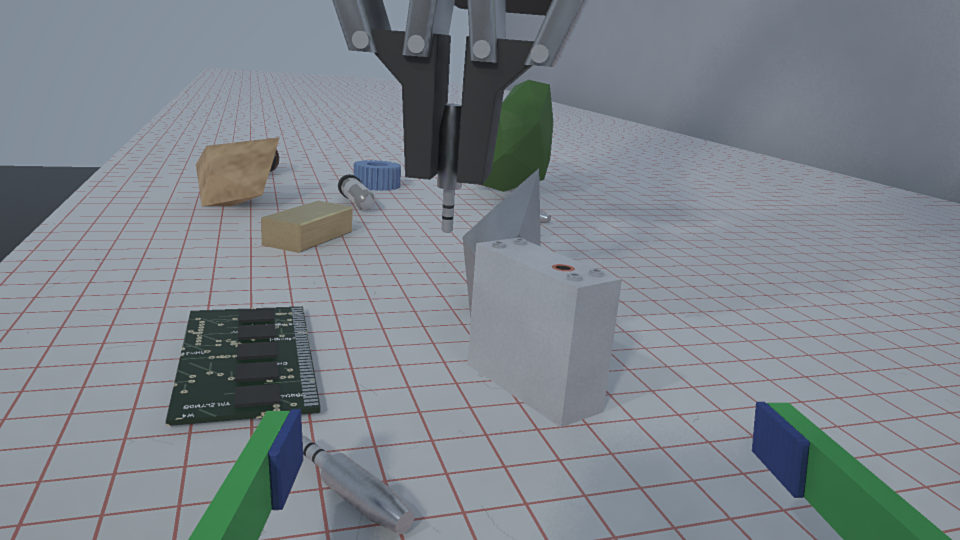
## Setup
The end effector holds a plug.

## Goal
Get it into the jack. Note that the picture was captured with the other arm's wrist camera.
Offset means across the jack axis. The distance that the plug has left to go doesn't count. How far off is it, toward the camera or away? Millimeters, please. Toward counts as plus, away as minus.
-23.1 mm
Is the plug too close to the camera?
No.
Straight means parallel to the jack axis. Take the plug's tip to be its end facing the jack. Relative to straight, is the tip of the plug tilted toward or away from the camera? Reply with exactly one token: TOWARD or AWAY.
AWAY
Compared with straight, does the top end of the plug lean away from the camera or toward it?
toward
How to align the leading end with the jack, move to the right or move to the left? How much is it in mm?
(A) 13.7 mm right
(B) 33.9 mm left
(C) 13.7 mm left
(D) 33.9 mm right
D
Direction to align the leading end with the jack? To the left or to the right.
Right
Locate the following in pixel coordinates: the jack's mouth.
(563, 267)
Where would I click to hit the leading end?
(447, 231)
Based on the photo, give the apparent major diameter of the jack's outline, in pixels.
15 px
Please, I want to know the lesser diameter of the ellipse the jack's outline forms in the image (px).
5 px
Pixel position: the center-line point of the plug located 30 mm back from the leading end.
(452, 132)
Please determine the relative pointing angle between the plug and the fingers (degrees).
3 degrees
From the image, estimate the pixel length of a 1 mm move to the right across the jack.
3.7
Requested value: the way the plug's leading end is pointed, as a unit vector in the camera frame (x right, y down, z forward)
[-0.06, 0.94, 0.35]
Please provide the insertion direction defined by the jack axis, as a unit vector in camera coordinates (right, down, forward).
[-0.07, 0.95, 0.30]
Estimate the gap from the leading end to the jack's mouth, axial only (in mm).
1.1 mm
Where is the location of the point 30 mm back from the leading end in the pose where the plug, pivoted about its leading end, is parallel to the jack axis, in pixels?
(453, 131)
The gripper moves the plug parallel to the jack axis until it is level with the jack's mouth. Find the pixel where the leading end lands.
(446, 235)
